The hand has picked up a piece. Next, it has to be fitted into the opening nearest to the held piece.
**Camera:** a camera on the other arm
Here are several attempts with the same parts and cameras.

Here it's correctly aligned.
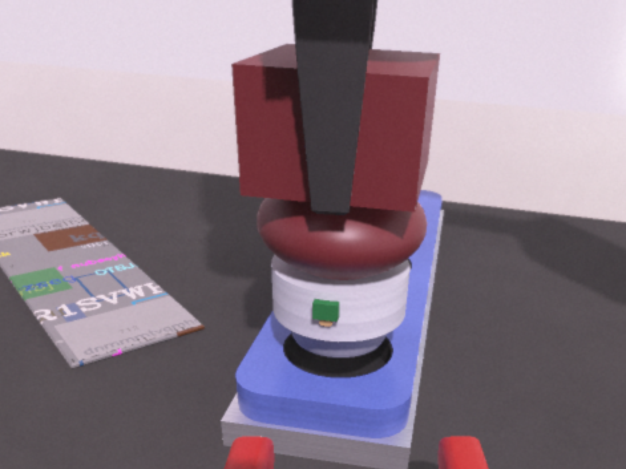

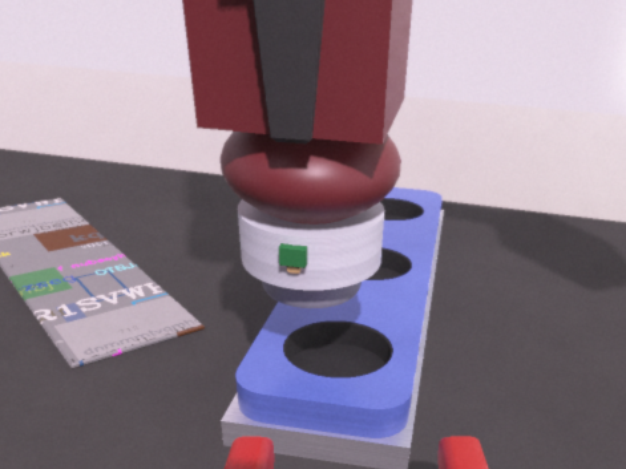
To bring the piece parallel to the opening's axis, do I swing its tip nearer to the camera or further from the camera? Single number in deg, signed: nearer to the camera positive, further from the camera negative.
+2
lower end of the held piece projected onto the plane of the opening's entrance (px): (311, 344)
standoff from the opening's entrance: 16.9 mm

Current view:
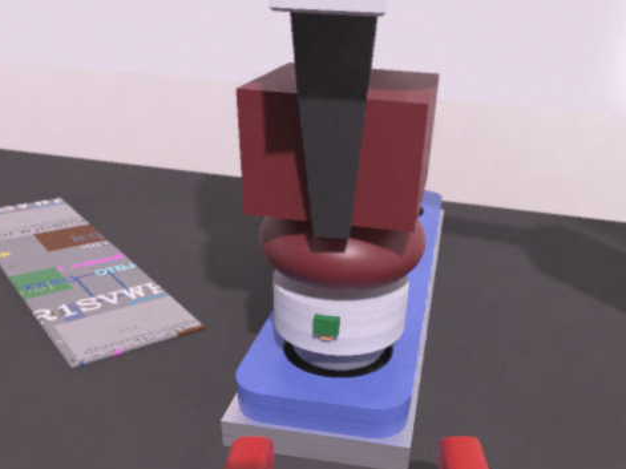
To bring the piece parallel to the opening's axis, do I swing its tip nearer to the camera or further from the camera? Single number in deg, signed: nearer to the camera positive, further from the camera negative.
0
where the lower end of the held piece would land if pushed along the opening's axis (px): (338, 346)
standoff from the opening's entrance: 0.2 mm

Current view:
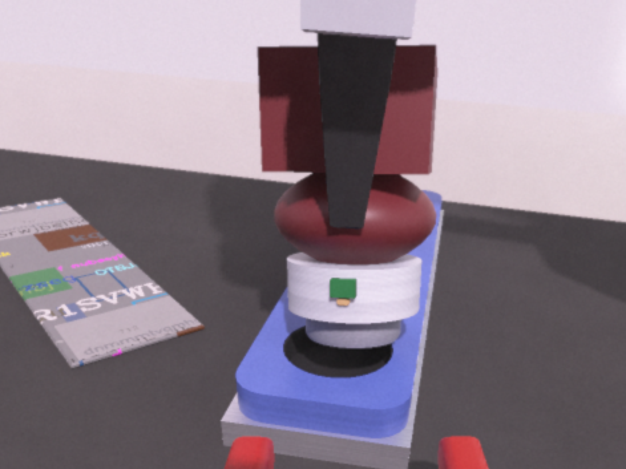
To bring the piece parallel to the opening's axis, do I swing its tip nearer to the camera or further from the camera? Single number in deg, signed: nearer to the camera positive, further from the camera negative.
-14
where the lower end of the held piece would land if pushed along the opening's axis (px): (352, 347)
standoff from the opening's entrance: 3.8 mm

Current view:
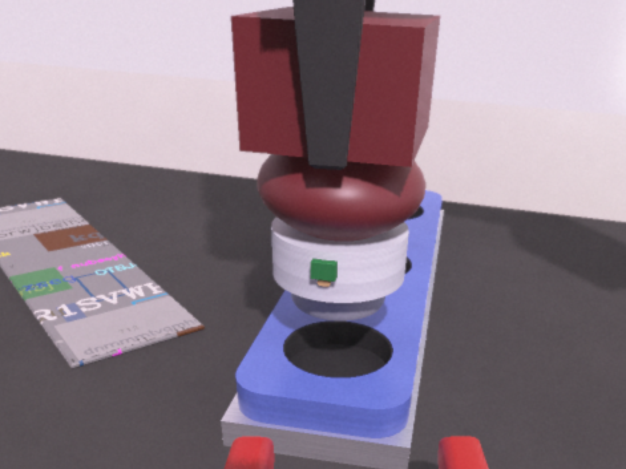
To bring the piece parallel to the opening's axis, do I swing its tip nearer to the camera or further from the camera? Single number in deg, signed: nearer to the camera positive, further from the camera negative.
0
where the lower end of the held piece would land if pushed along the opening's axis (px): (337, 335)
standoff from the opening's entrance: 10.7 mm

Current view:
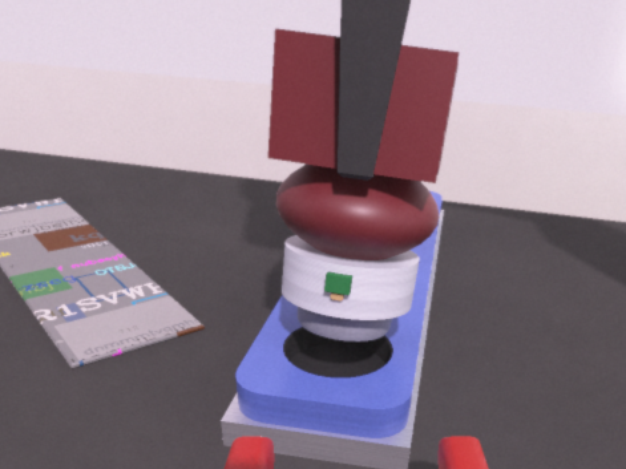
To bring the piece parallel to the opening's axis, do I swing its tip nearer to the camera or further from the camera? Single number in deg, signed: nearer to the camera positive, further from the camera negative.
-9
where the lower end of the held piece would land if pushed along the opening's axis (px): (342, 342)
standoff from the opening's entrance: 5.6 mm

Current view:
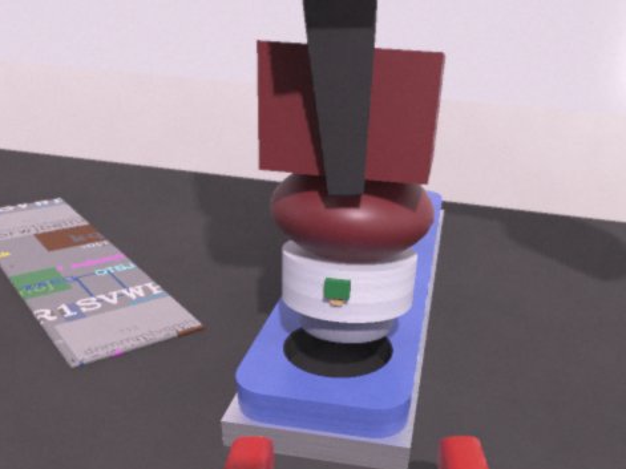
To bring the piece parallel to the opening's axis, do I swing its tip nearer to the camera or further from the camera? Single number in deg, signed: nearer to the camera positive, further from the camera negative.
-6
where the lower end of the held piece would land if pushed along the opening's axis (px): (344, 341)
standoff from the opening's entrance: 5.2 mm
